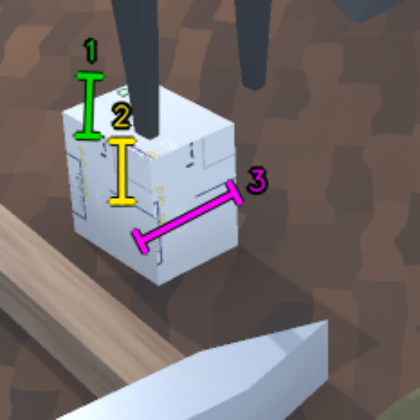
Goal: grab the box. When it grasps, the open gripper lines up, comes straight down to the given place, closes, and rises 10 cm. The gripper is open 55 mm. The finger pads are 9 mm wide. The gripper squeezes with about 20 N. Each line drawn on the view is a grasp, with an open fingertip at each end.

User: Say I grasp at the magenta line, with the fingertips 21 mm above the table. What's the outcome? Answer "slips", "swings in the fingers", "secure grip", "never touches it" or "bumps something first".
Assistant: secure grip
